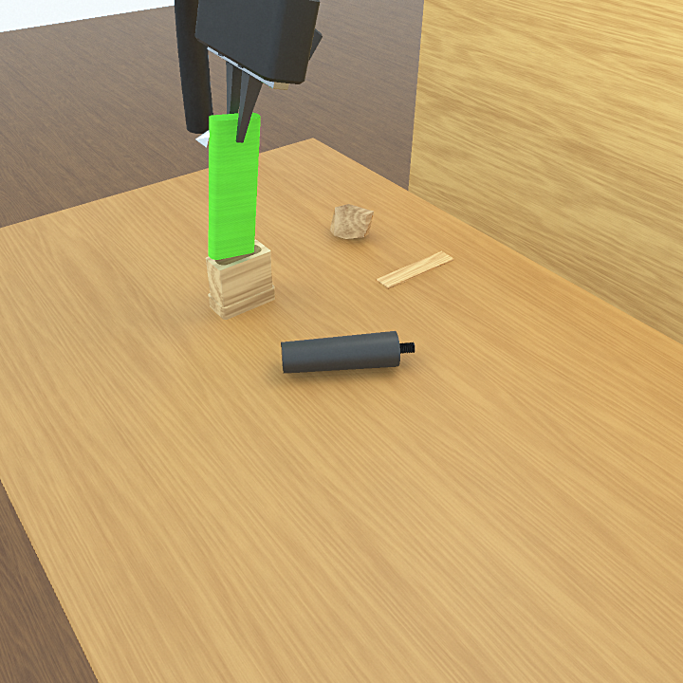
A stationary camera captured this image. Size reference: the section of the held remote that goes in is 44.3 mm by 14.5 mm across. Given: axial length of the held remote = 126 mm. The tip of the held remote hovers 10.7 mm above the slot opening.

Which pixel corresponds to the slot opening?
[238, 254]
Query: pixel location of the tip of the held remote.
[231, 253]
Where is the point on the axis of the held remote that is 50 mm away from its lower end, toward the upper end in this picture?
[232, 202]
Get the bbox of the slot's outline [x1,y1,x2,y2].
[214, 244, 261, 265]
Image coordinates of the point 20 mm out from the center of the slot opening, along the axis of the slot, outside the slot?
[236, 236]
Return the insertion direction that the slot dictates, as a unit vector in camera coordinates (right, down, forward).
[-0.01, 0.77, 0.63]
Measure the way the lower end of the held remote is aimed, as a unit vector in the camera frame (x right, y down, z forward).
[-0.11, 0.82, 0.56]
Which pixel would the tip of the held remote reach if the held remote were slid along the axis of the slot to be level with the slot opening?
[232, 262]
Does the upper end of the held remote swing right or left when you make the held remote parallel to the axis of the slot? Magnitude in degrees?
left, 6°
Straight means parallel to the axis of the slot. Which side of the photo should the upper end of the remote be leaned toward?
The left.
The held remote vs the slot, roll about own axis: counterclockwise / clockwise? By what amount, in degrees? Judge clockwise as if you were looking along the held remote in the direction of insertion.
clockwise, 4°
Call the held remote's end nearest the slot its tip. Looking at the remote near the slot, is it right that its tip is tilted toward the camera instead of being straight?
Yes
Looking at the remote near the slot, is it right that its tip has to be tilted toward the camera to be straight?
No
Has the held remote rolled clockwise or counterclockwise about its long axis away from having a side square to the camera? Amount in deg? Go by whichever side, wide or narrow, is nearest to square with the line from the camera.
counterclockwise, 28°
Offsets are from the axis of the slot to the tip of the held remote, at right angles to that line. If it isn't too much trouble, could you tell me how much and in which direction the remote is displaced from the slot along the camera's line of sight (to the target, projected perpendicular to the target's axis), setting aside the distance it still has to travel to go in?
13.9 mm toward the camera
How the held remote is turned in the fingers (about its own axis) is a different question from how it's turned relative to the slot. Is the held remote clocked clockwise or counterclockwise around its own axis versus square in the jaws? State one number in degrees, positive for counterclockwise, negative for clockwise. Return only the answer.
0
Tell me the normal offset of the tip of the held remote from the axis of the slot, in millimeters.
15.2 mm
